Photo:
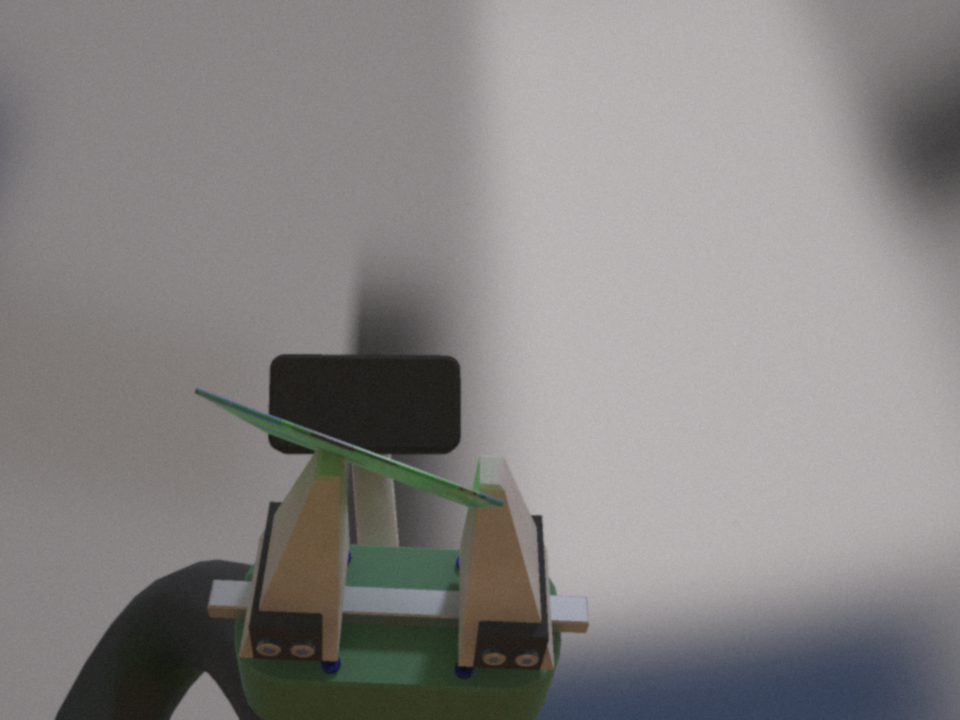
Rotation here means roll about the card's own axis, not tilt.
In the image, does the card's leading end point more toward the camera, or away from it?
Toward

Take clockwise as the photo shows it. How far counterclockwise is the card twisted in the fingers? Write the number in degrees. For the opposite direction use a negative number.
-17

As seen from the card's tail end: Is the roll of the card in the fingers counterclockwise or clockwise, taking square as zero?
Counterclockwise
